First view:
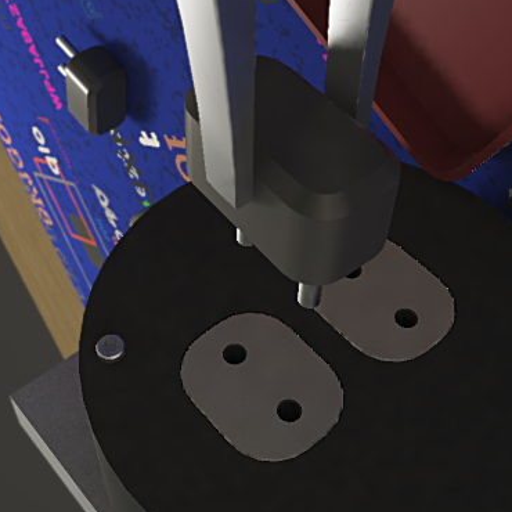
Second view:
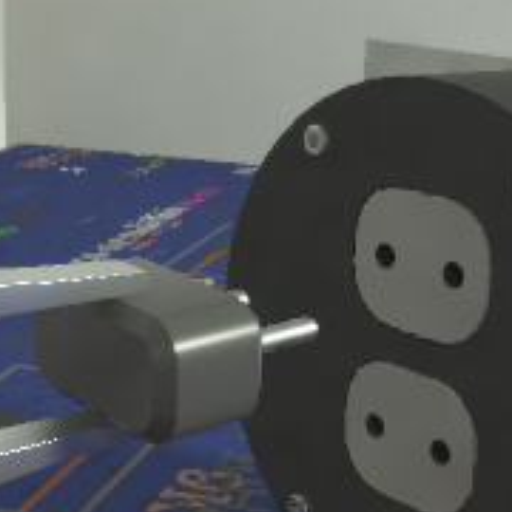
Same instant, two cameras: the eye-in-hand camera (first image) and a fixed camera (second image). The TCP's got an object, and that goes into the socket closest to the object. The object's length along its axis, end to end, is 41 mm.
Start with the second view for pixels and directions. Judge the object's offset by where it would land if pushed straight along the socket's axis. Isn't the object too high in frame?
No
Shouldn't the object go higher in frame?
Yes
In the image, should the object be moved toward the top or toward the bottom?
Top
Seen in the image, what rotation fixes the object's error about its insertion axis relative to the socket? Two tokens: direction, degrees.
anticlockwise 2
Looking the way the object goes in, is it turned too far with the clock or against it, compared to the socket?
With it
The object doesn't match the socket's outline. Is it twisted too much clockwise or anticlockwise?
clockwise
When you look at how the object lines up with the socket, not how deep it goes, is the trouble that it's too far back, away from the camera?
Yes
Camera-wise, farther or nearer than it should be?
Farther
